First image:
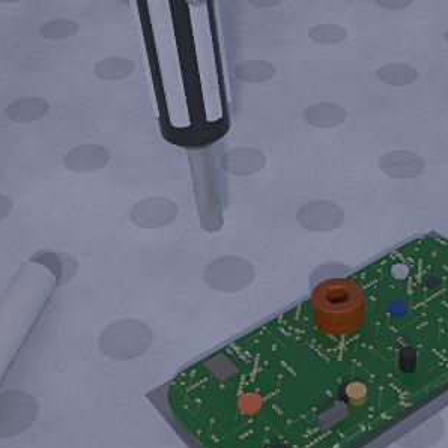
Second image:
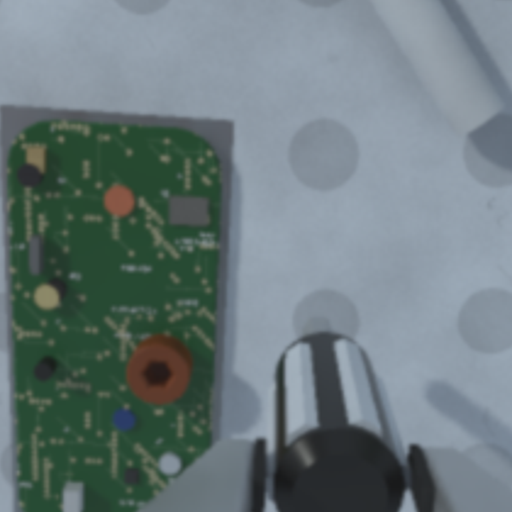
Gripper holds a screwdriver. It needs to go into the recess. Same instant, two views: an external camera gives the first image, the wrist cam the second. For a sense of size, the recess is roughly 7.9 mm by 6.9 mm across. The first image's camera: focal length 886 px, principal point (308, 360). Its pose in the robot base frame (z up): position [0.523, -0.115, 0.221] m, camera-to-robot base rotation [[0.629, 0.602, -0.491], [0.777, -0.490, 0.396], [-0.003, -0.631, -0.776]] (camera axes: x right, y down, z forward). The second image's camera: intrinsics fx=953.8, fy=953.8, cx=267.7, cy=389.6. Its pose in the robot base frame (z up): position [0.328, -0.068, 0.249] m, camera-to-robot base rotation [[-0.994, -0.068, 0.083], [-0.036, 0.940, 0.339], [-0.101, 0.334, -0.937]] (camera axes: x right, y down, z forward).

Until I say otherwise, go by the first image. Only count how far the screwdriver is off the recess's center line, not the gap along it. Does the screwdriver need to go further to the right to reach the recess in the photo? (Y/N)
Y
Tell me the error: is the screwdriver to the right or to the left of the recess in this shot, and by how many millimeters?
To the left, 37.3 millimeters
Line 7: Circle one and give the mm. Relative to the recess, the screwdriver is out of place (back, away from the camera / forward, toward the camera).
Back, away from the camera, 24.0 mm
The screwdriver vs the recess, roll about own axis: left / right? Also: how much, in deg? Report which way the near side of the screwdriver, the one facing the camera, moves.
Right, 1°
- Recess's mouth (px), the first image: (337, 294)
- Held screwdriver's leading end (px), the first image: (212, 226)
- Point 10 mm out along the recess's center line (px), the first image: (336, 270)
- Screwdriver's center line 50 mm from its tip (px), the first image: (188, 85)
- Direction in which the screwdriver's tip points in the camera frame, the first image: [0.06, 0.68, 0.73]
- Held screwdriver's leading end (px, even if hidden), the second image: (317, 329)
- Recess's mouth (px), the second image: (157, 375)
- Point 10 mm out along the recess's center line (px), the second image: (153, 388)
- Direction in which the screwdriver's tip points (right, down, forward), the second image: [0.01, -0.34, 0.94]
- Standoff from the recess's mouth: 13.5 mm
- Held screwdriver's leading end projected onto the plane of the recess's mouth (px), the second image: (315, 314)
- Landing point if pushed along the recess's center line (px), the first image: (218, 258)
